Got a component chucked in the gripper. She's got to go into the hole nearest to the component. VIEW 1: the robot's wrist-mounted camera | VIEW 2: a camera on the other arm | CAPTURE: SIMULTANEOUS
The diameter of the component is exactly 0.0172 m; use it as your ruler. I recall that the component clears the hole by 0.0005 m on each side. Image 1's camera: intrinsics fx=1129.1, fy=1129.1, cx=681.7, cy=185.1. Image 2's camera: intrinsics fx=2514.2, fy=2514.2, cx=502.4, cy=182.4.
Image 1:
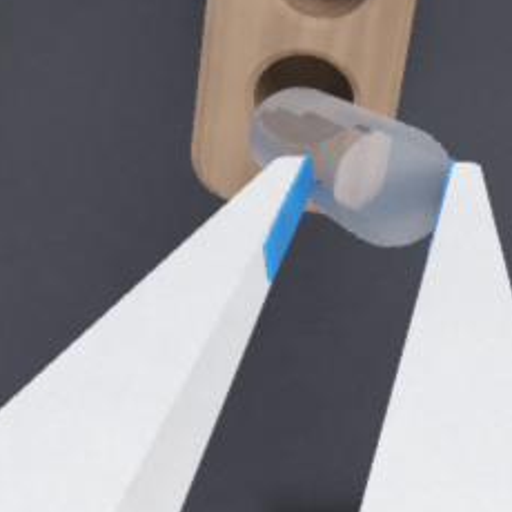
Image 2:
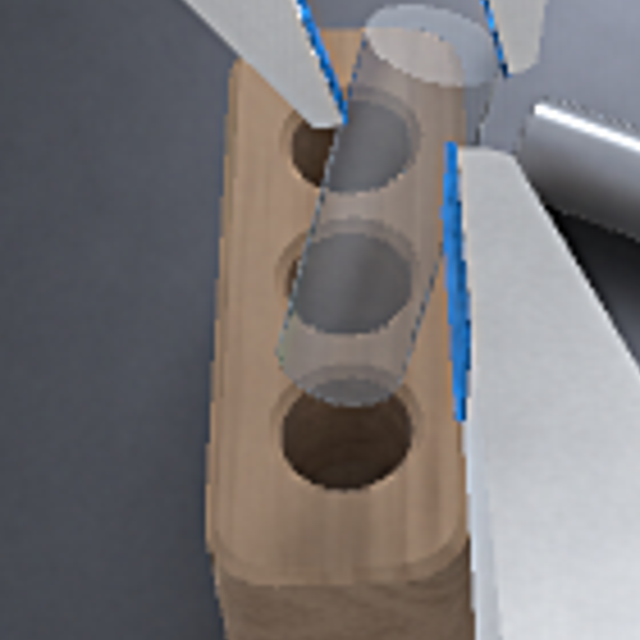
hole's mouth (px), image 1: (303, 102)
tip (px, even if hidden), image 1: (298, 135)
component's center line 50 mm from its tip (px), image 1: (392, 184)
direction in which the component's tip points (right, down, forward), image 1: [-0.54, -0.18, 0.82]
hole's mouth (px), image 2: (345, 427)
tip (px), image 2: (339, 366)
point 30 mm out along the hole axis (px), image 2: (330, 299)
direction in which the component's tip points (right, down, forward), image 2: [-0.26, 0.79, 0.55]
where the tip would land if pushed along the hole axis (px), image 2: (346, 429)
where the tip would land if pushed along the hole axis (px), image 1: (304, 104)
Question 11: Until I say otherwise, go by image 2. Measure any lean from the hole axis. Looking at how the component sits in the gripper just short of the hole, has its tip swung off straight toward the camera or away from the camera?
Its tip has swung 14.7° toward the camera.
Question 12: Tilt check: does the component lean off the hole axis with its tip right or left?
left
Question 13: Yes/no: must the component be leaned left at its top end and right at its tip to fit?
yes
